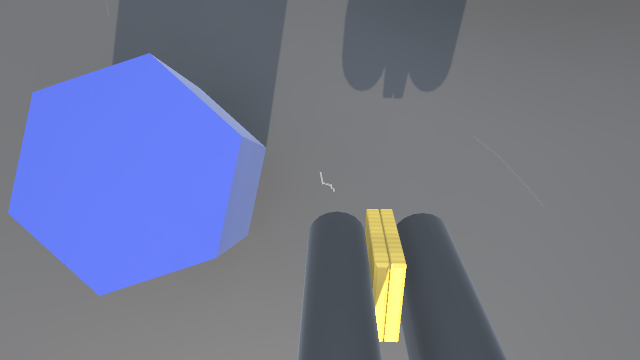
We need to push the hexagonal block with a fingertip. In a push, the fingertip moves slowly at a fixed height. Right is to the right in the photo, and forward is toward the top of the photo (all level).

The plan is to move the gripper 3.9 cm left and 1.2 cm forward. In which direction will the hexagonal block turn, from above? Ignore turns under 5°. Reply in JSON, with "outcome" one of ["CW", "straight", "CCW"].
{"outcome": "straight"}

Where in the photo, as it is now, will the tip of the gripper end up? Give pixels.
(182, 184)

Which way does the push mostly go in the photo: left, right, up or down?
left
